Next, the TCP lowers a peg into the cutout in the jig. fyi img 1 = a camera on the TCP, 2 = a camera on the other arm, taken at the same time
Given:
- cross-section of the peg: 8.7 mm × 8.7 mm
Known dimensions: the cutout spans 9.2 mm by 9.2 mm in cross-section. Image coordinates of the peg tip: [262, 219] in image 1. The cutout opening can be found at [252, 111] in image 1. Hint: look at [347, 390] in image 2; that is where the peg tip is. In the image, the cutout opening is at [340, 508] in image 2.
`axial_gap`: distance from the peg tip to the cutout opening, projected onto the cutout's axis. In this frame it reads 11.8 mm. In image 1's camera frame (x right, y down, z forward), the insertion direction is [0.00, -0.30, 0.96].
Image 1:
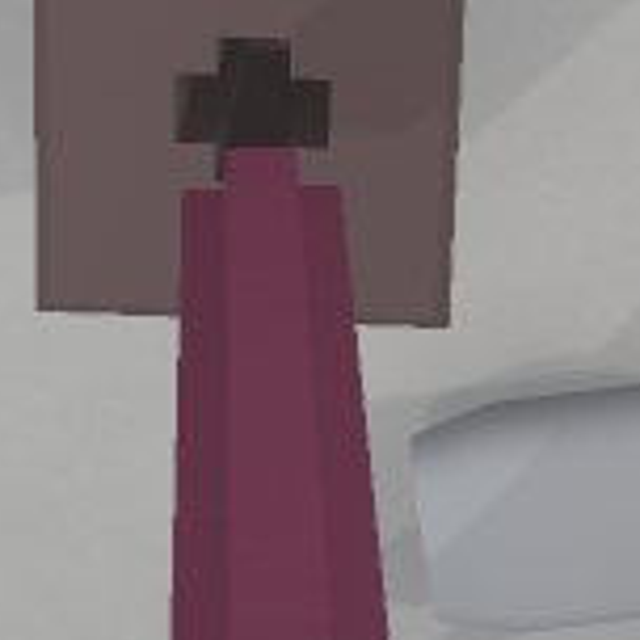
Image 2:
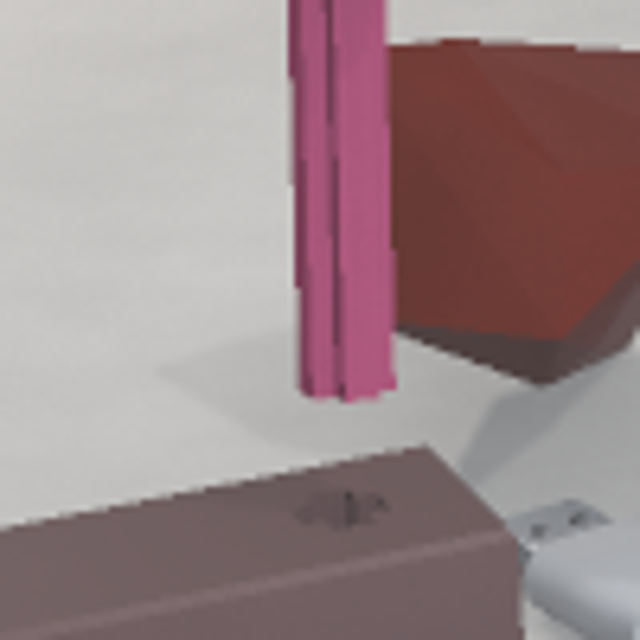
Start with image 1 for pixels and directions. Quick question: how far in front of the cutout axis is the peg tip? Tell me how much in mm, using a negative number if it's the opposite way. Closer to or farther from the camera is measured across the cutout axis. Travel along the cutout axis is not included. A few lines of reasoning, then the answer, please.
Image 1: tip at [262, 219], cutout at [252, 111]
Image 2: tip at [347, 390], cutout at [340, 508]
Let g be the gap along the axis, d the offset away from image 1's camera, and s the offset to the right in image 1
s ≈ 1.9 mm
In image 1 it looks 5.7 mm out along the axis: 0.35 g + 0.94 d - 0.02 s = 5.7
In image 2 it looks 11.6 mm out along the axis: 0.92 g + 0.04 d + 0.4 s = 11.6
Solving: g = 11.7 mm, d = 1.7 mm
Answer: -1.7
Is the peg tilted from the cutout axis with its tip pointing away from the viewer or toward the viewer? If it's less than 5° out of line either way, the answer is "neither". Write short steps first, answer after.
If it were straight, the peg would be seen about 23° from end-on
It's seen about 26° from end-on
Its rear end leans 26 - 23 = 3° away from the viewer, so its tip points toward the viewer
Answer: neither
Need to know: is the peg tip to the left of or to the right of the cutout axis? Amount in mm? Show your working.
Tip at [262, 219], cutout at [252, 111]
Gap along the axis ≈ 11.8 mm
Pushed straight in, it lands at [278, 144]
Its miss has a component of 32.0 px to the right
Scale that way ≈ 16.77 px/mm
Offset = 32.0 / 16.77 = 1.9 mm
Answer: 1.9 mm right
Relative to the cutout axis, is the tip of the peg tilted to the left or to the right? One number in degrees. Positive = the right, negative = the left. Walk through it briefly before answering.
Tip at [262, 219]
30 mm back along its center line: [274, 517]
If it were straight, that would be at [209, 476]
The difference has a component of 72.3 px to the right
At about 22.52 px/mm, that's 72.3 / 22.52 = 3.2 mm
Its rear end leans asin(3.2 / 30) = 6° that way, so its tip points to the left
Answer: -6
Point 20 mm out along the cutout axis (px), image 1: [221, 241]
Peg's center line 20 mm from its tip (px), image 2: [341, 193]
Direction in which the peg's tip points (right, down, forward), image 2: [0.01, 0.98, 0.18]
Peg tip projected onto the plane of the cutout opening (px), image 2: [354, 499]
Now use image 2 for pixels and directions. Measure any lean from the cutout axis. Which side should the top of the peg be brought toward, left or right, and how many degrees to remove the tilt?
Left, 2°
